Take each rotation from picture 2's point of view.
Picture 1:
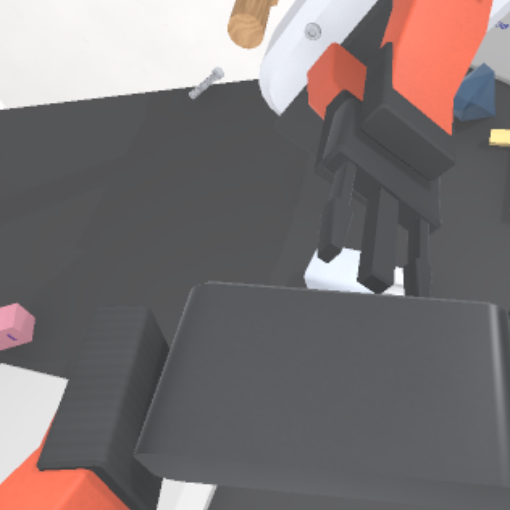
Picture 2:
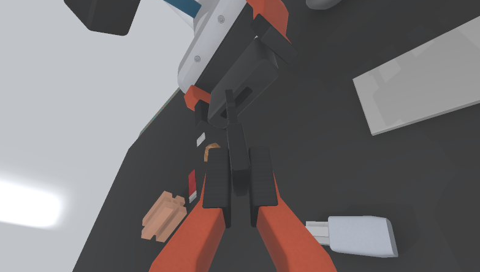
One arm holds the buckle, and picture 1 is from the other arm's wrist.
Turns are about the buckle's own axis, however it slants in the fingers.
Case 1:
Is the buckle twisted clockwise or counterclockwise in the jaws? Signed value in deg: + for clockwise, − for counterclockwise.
0
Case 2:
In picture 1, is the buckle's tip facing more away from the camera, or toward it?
toward
